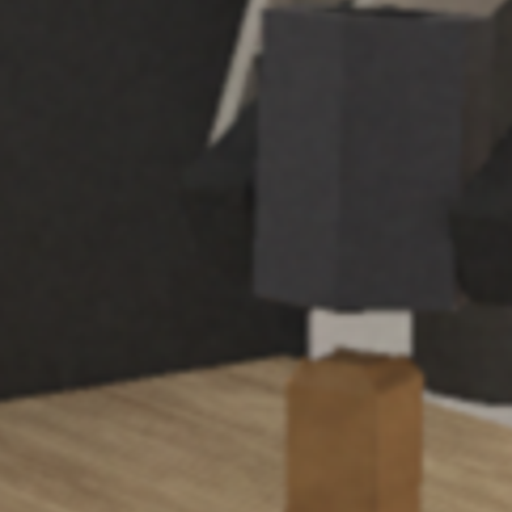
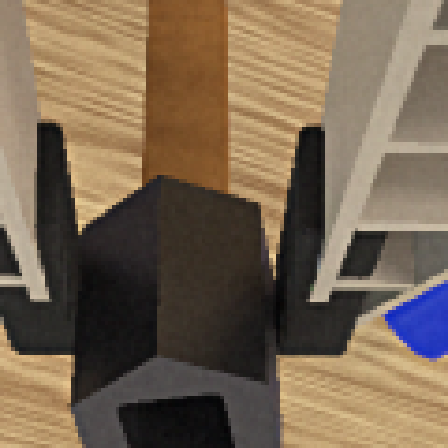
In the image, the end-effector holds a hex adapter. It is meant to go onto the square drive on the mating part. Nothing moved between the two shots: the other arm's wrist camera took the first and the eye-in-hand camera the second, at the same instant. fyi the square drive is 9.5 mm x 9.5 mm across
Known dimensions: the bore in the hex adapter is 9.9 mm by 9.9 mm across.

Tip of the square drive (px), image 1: (355, 356)
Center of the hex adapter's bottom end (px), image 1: (369, 295)
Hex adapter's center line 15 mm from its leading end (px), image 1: (375, 129)
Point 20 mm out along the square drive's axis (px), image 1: (358, 134)
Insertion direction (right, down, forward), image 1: [-0.03, 0.97, 0.24]
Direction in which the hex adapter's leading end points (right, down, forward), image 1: [-0.05, 0.98, 0.21]
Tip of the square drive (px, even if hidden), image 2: (185, 245)
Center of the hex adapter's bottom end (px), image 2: (179, 251)
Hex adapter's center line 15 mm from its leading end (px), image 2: (178, 355)
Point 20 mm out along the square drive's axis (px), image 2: (184, 386)
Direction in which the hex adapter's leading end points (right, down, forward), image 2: [0.00, -0.75, 0.66]
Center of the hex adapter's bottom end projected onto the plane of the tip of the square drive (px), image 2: (179, 219)
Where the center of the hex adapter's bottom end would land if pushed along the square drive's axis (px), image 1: (368, 347)

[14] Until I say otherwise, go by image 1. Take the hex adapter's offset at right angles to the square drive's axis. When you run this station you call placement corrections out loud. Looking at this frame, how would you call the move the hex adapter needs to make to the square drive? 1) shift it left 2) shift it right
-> 1

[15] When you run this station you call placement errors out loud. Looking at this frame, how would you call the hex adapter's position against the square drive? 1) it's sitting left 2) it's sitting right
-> 2

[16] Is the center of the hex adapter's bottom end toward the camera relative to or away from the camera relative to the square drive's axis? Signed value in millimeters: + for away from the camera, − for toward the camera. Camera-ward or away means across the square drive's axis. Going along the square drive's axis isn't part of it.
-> +3.7

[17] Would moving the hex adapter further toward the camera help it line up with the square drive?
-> Yes

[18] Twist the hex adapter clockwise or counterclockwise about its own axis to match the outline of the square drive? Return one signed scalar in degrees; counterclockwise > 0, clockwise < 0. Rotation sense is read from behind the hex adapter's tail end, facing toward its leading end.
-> -11

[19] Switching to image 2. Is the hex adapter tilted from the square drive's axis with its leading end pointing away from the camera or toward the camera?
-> Away
